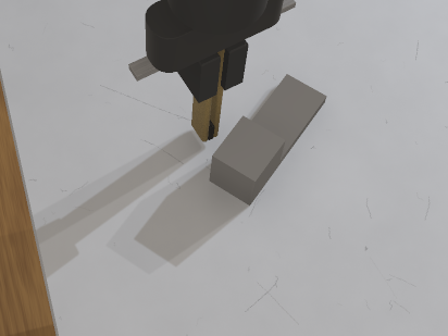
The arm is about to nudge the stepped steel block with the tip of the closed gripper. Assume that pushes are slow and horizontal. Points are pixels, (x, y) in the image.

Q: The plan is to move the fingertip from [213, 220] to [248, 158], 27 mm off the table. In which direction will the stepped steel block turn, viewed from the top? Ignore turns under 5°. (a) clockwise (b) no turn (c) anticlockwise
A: b
